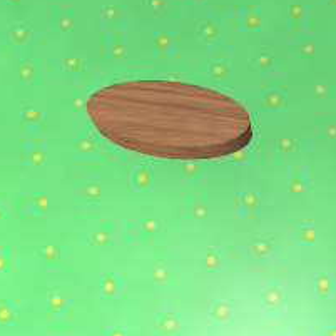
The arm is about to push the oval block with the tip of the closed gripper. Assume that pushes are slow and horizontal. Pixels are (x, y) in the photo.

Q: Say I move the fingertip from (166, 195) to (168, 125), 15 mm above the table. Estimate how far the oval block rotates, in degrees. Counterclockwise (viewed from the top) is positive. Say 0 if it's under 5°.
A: 0

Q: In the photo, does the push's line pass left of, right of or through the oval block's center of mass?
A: Through it

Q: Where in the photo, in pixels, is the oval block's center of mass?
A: (170, 119)

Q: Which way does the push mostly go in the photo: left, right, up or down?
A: up
